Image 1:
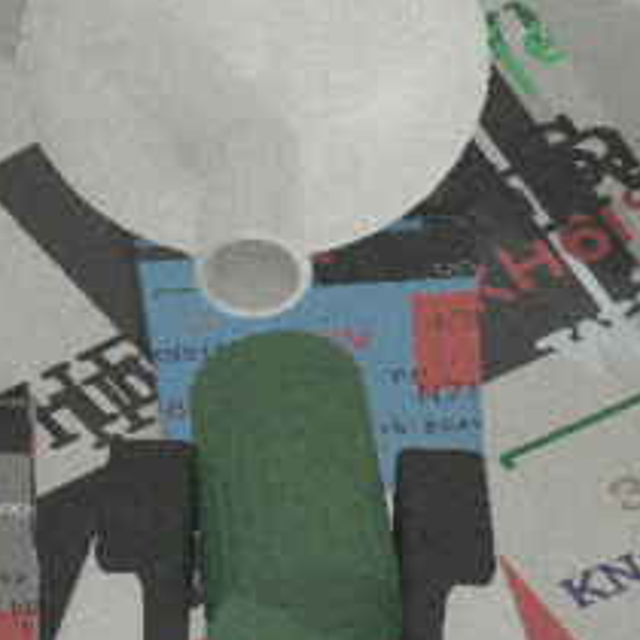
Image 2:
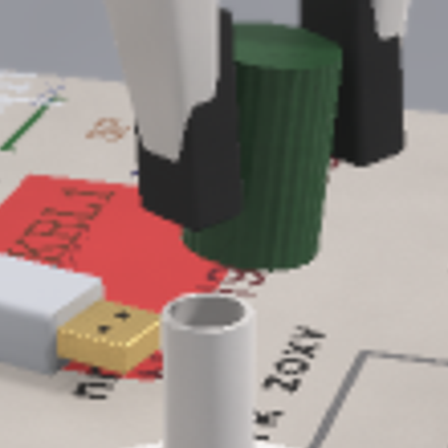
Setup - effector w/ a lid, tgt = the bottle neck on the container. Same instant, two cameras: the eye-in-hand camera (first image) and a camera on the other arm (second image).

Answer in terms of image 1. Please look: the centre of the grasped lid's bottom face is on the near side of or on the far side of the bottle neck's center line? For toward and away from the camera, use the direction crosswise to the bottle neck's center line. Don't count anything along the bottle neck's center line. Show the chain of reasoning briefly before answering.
Image 1: leading end at (276, 391), bottle neck at (252, 275)
Image 2: leading end at (249, 242), bottle neck at (207, 311)
Let g be the gap along the axis, d the offset away from image 1's camera, and s the offset to the right in image 1
s ≈ 2.0 mm
In image 1 it looks 9.7 mm out along the axis: 0.67 g + 0.74 d - 0.01 s = 9.7
In image 2 it looks 7.4 mm out along the axis: 0.9 g - 0.33 d + 0.28 s = 7.4
Solving: g = 9.3 mm, d = 4.7 mm
=> Far side
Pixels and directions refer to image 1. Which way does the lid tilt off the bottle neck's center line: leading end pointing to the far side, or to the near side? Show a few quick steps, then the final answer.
If it were straight, the lid would be seen about 46° from end-on
It's seen about 49° from end-on
Its tail end leans 49 - 46 = 3° to the far side, so its leading end points to the near side
=> Near side
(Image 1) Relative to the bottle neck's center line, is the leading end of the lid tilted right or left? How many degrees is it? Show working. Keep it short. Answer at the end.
Leading end at (276, 391)
20 mm back along its center line: (303, 596)
If it were straight, that would be at (279, 586)
The difference has a component of 23.9 px right
At about 13.19 px/mm, that's 23.9 / 13.19 = 1.8 mm
Its tail end leans asin(1.8 / 20) = 5° that way, so its leading end points left
=> Left, 5°
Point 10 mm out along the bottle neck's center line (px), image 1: (252, 356)
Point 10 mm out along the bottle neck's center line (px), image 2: (207, 228)
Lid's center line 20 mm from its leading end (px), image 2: (269, 69)
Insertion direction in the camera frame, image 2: [0.02, 0.96, 0.29]
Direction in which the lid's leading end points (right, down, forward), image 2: [-0.09, 0.96, 0.28]
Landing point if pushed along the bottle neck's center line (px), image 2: (249, 320)
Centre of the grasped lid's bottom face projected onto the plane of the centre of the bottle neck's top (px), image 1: (275, 315)
